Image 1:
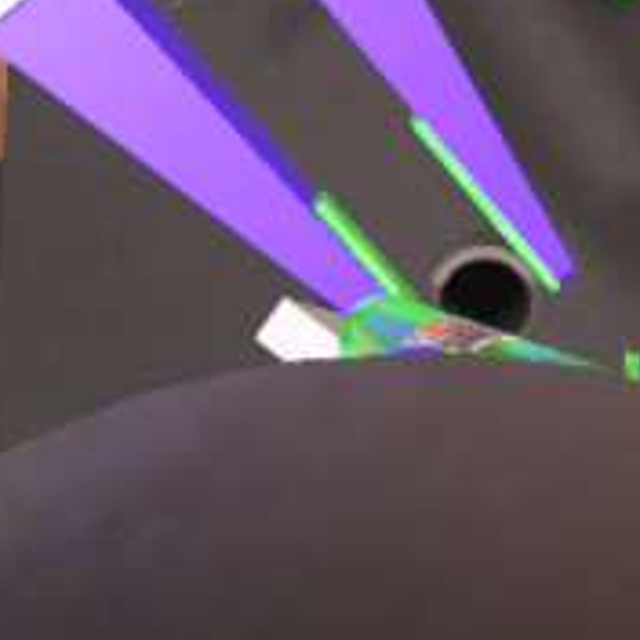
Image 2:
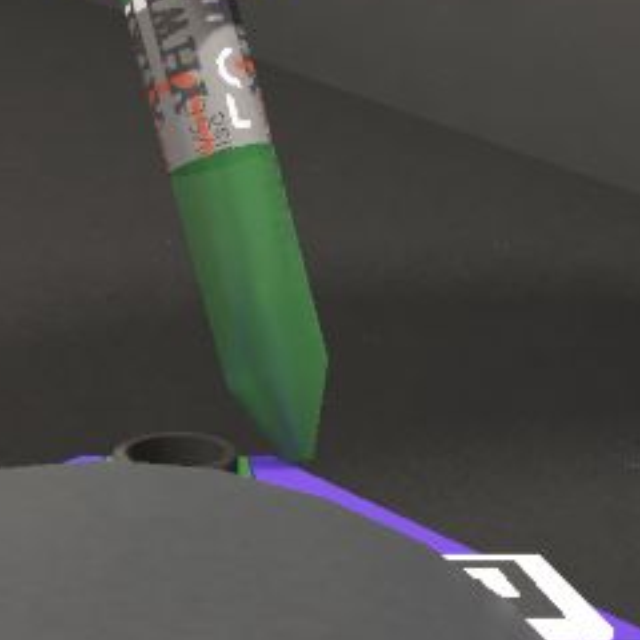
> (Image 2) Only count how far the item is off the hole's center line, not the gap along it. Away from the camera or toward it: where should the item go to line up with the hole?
Away from it
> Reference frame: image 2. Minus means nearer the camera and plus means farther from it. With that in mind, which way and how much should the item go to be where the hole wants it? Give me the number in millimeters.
+11 mm
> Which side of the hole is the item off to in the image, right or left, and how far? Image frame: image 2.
Right, 21 mm
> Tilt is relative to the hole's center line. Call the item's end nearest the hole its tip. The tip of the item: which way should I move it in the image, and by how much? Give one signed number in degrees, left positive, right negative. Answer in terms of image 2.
16°
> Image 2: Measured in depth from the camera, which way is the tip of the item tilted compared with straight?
Toward the camera
